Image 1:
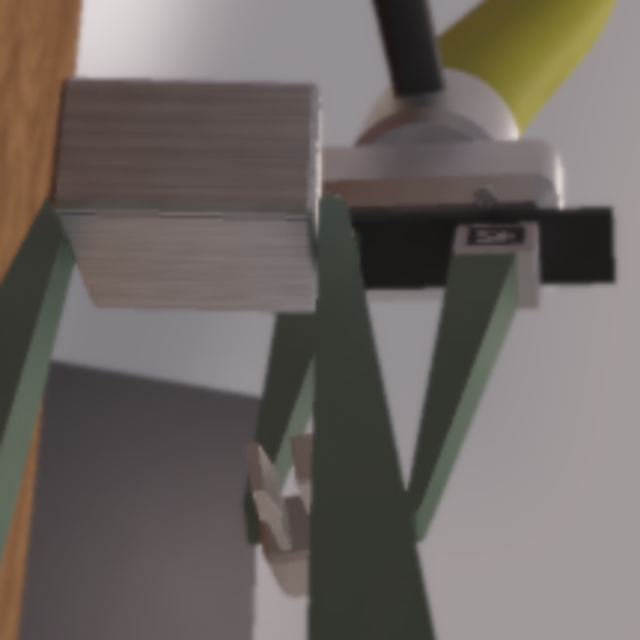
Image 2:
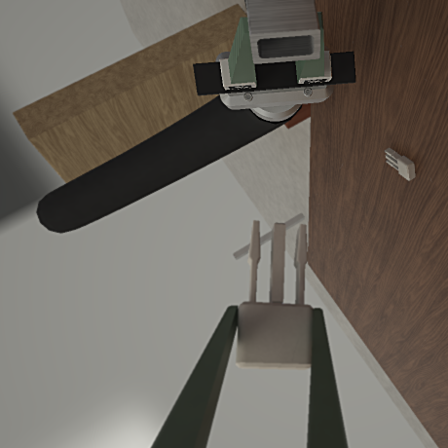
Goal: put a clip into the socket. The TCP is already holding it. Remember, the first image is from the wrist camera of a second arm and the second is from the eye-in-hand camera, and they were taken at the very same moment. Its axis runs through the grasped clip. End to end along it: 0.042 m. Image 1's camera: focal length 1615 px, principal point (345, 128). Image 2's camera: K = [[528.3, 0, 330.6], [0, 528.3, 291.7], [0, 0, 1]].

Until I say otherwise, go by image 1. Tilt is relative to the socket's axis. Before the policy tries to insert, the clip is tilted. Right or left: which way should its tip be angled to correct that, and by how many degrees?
Right, 6.3 degrees
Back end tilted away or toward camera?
toward
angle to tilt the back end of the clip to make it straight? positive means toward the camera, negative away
-9.8°
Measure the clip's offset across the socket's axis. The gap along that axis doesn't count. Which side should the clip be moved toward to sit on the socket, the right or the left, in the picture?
left
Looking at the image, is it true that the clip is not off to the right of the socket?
No
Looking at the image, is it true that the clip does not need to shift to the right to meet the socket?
Yes
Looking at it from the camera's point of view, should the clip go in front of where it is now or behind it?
behind
